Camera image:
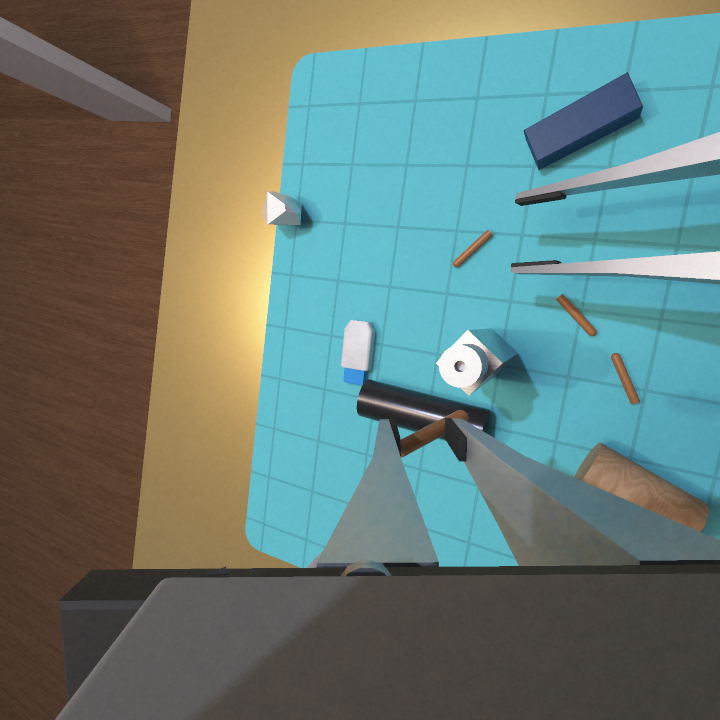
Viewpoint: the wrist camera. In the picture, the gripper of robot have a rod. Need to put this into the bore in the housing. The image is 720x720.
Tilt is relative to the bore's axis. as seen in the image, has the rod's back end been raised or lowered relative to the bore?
it's been lowered.
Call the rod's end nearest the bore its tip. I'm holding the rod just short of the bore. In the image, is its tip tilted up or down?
Up
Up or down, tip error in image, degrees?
Up 14°
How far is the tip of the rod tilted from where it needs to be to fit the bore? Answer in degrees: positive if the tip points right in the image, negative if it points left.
+30°
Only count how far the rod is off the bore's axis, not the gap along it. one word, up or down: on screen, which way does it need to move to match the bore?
up
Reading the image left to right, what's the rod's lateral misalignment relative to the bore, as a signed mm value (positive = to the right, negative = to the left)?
+13.0 mm
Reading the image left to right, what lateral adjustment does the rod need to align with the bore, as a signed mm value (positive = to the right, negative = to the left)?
-13.0 mm
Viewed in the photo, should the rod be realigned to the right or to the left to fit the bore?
Left
